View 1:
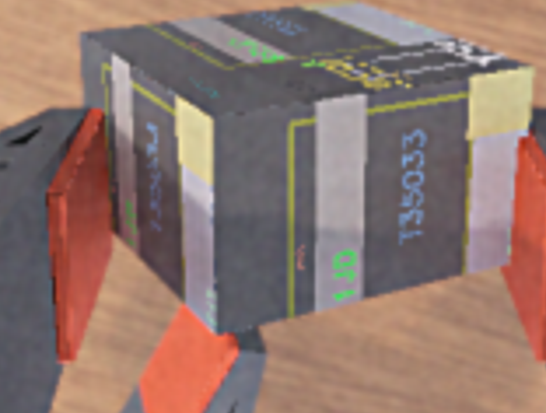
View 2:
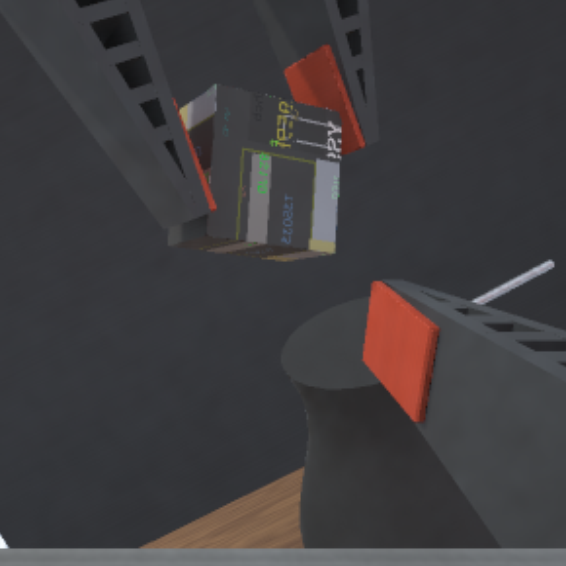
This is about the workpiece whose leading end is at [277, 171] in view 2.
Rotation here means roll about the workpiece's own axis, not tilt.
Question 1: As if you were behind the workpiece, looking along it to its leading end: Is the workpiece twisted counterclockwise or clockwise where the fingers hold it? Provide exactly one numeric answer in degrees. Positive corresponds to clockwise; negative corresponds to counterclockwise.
-28
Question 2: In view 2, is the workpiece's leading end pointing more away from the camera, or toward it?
toward
